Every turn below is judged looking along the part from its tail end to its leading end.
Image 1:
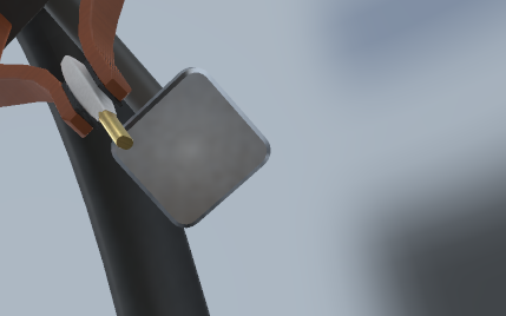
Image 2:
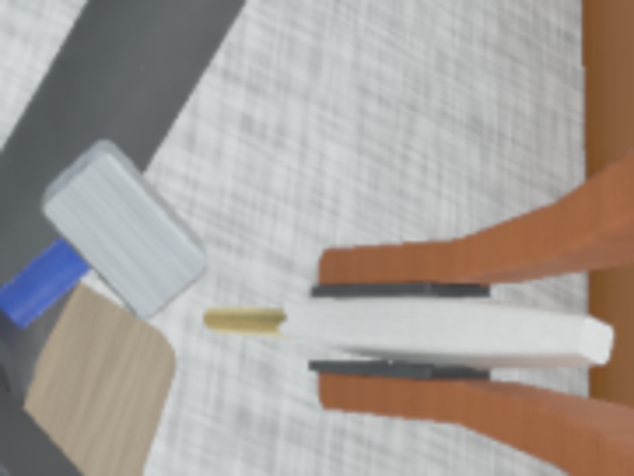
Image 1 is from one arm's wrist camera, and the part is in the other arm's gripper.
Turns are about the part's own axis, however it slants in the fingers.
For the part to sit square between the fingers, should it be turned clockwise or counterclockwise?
Counterclockwise
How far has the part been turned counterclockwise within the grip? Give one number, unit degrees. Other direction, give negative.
-16.9
